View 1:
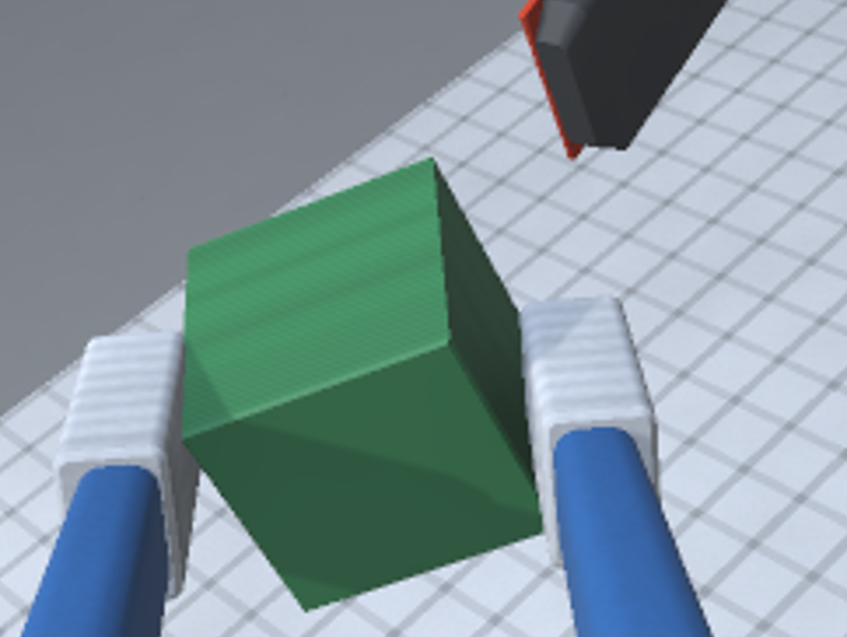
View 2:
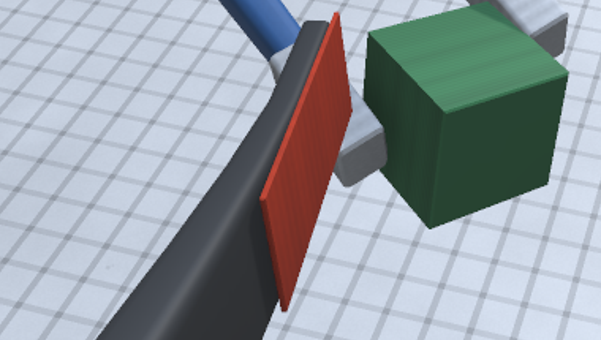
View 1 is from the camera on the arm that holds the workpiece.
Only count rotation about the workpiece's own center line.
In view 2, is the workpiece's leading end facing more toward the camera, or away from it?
Toward
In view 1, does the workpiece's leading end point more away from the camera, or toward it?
Away
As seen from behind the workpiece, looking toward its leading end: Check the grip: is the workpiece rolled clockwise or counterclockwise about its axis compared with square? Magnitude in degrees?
Counterclockwise, 20 degrees
